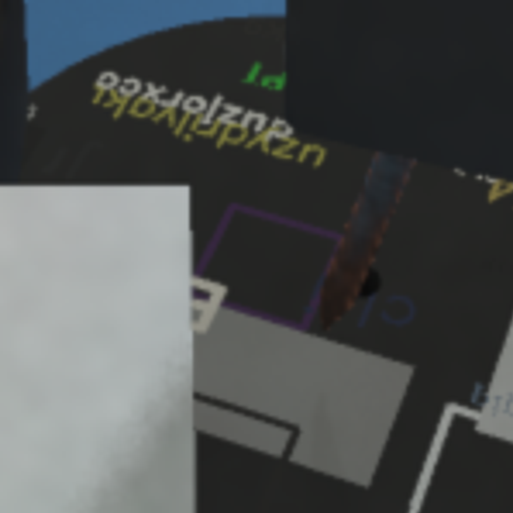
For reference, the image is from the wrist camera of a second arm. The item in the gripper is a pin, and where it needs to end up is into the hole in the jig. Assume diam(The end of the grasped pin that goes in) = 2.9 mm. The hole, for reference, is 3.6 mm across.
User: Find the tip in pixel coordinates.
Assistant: (323, 328)

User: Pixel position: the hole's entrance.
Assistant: (360, 281)

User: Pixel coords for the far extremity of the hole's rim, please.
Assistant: (361, 264)

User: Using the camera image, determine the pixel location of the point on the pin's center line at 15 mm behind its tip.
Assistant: (374, 208)

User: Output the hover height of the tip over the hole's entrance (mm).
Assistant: 2.5 mm

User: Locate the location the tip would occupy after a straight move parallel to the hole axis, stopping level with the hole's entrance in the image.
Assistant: (322, 347)

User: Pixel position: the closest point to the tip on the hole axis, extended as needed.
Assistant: (361, 262)

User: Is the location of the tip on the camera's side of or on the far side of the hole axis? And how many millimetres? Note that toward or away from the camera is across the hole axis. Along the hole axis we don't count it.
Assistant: camera's side, 7.2 mm

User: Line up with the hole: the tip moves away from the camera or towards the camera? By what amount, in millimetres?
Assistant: away, 7.2 mm

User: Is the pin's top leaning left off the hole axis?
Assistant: no

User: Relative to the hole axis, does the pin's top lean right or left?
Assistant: right

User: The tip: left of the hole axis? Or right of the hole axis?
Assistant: left

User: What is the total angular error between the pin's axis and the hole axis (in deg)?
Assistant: 12.6°
